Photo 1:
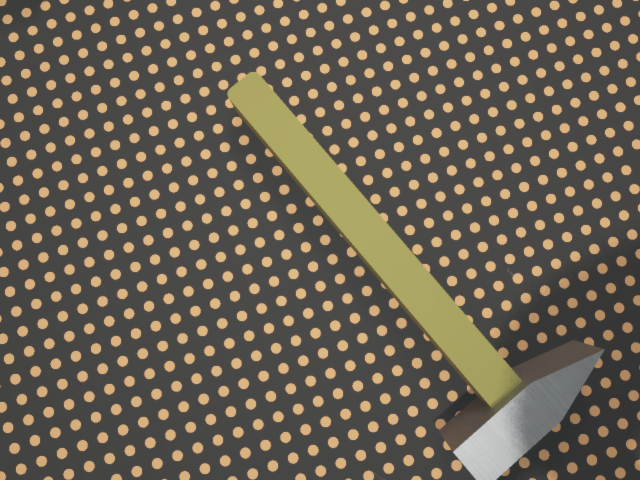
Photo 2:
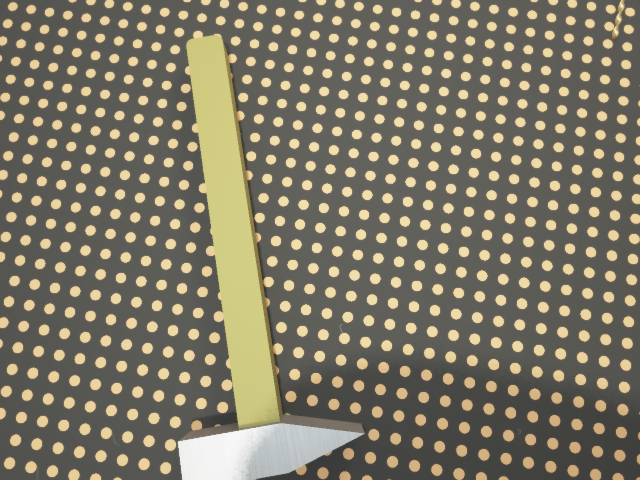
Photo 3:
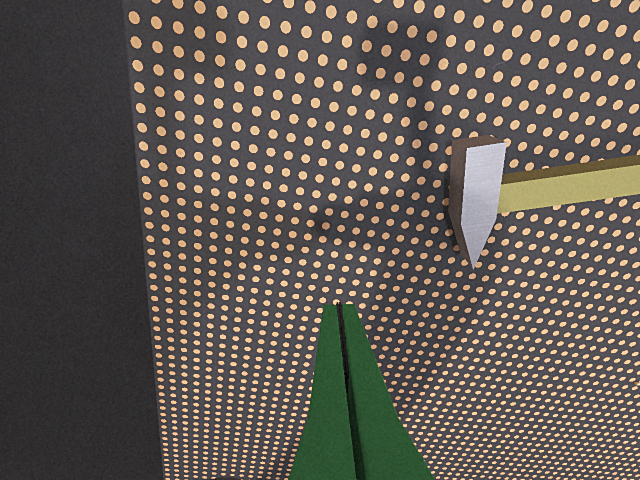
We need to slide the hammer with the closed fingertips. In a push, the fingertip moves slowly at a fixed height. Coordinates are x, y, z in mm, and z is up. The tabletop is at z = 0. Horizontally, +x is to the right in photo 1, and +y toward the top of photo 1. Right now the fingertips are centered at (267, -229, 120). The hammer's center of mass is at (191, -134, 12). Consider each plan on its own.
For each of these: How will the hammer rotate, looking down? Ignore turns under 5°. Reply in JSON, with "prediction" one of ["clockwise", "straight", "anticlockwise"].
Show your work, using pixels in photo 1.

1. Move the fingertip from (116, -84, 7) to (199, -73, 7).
Center of mass: (491, 387)
Path: (355, 295) to (499, 275)
Looking along the push, its line passes 60 mm left of the center of mass.
Pushing on the left turns it clockwise.
Answer: {"prediction": "clockwise"}

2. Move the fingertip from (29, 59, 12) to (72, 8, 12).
Center of mass: (491, 387)
Path: (204, 49) to (277, 134)
Looking along the push, its line passes 1 mm left of the center of mass.
That leaves almost no lever to turn it.
Answer: {"prediction": "straight"}
